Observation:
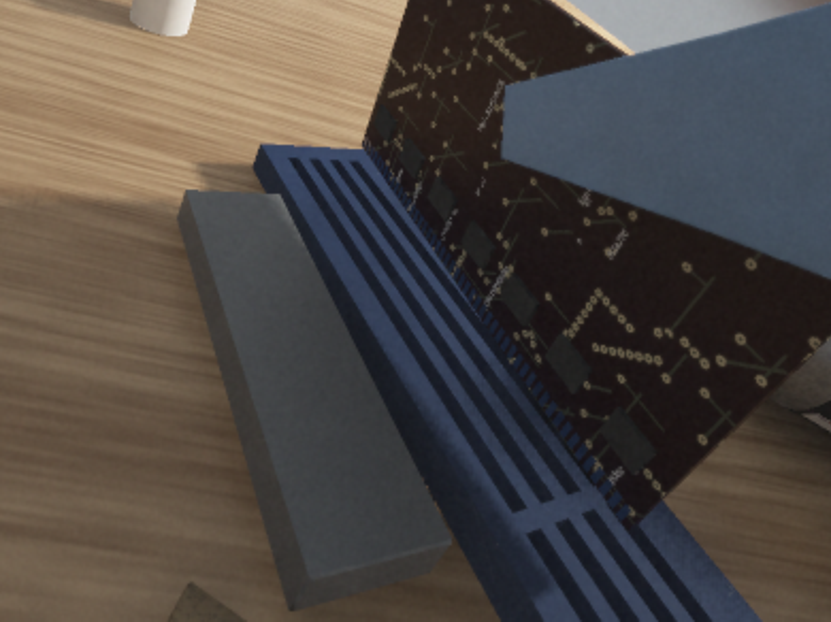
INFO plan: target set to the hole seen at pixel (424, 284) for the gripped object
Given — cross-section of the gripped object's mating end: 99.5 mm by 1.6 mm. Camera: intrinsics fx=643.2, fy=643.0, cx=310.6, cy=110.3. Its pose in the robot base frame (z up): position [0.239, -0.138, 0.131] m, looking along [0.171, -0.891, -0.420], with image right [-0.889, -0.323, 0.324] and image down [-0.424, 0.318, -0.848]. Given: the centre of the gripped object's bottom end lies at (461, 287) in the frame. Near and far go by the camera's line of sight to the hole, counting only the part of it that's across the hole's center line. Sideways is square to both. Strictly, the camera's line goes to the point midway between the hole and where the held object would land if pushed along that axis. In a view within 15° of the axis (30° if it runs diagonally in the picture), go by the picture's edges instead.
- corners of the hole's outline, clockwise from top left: (329, 161), (340, 161), (578, 486), (564, 491)
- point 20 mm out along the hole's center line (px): (459, 219)

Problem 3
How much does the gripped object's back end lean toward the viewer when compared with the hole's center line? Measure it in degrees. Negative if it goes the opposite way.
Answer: 9.2

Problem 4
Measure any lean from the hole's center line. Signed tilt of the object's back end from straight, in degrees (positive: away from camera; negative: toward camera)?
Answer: -9.2°
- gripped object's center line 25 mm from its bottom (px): (505, 202)

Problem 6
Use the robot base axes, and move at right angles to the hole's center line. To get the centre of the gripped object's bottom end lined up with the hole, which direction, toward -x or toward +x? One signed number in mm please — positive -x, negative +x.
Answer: -6.2
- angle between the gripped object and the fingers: 56.2 degrees

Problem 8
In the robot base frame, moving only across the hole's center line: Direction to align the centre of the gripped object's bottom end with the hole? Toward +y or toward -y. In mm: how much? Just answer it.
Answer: 9.4 mm -y
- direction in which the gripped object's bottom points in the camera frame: [-0.21, 0.82, 0.54]

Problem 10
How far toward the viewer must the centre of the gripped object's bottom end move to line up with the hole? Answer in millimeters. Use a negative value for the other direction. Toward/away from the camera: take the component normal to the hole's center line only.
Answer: -8.4

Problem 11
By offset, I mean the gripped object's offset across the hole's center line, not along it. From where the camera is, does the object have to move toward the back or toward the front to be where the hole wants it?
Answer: back
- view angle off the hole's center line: 55.7 degrees

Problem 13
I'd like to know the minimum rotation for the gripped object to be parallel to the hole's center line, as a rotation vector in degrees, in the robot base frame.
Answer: [9, -4, 0]

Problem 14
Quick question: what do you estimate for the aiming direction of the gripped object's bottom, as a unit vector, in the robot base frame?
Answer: [-0.07, -0.15, -0.99]

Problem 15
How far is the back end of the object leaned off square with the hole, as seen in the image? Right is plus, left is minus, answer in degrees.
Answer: -2.5°
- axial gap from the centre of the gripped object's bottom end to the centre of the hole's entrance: 10.1 mm
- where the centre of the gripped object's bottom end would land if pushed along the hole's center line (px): (442, 321)
